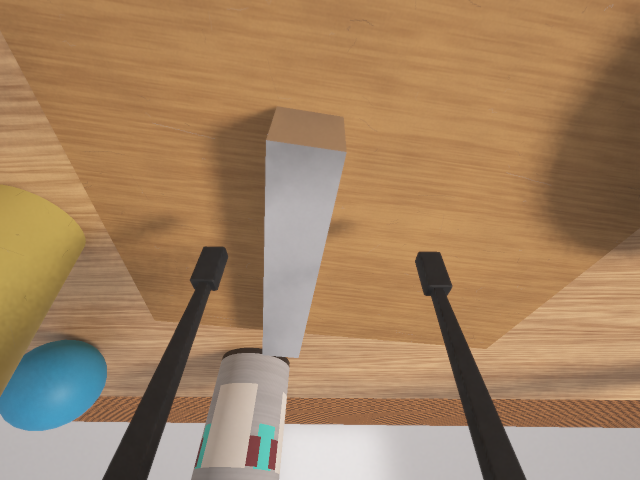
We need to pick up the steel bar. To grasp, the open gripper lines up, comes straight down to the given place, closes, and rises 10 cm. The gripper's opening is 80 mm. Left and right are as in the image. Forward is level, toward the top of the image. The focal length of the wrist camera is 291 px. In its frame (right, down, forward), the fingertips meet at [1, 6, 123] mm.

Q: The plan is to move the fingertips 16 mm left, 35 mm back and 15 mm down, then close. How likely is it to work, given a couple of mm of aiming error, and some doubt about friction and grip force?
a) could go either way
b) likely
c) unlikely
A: b

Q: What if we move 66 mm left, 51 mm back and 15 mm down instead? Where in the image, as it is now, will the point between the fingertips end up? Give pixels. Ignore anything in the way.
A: [209, 290]

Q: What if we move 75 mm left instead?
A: [145, 251]

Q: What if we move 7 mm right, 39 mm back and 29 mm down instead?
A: [333, 262]
